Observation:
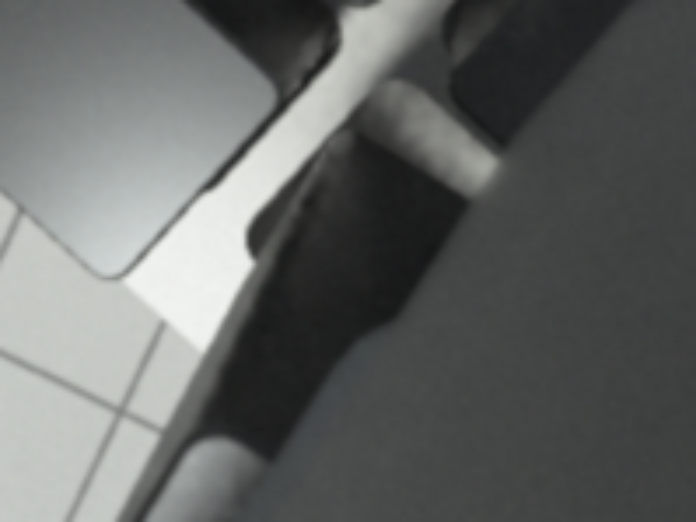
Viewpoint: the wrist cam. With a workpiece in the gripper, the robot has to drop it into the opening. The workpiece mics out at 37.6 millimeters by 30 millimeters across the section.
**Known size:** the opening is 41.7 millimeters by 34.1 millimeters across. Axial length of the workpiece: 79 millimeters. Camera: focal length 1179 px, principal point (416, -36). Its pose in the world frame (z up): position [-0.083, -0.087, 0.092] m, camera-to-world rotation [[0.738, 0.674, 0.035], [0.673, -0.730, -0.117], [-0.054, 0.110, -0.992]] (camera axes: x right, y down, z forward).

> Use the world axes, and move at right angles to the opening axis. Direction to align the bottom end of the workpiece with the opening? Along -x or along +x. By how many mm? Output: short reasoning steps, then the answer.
Move right ≈ 1.5 mm, along [0.83, 0.56, 0.00]
Move farther from the camera ≈ -2.0 mm, along [0.56, -0.83, 0.00]
x: 1.5 × 0.83 + -2.0 × 0.56 = 0.1 mm
Answer: +x, 0.1 mm
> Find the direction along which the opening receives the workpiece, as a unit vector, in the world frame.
[0.00, 0.00, -1.00]
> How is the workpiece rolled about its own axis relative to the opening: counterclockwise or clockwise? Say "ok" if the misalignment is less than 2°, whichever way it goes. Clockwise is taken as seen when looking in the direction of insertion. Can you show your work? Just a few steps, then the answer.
Across its tip, its midline runs from (289, 216) to (521, 357)
Matched to the opening, that would run from (304, 195) to (505, 377)
So it's rolled about 11° counterclockwise
Answer: Counterclockwise
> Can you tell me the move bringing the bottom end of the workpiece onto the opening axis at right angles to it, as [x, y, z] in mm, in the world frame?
[0.1, 2.5, 0.0]
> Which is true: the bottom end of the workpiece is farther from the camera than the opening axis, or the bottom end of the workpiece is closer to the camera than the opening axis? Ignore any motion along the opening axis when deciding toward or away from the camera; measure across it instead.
Farther
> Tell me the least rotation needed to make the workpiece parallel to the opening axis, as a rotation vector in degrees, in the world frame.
[0, 0, 0]
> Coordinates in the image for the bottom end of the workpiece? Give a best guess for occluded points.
(405, 287)
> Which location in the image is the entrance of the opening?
(421, 255)
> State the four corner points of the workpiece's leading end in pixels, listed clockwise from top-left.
(344, 126), (579, 269), (465, 443), (235, 304)
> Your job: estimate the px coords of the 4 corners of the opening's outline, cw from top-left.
(393, 65), (617, 269), (449, 439), (229, 241)
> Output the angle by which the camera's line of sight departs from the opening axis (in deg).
20°
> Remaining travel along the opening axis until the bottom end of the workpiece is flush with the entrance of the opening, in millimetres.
7.1 mm
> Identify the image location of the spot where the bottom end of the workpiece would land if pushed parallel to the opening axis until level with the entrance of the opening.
(408, 267)
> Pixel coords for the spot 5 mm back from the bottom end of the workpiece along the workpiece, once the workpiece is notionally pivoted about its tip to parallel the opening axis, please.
(403, 301)
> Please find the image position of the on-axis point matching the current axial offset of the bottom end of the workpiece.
(419, 274)
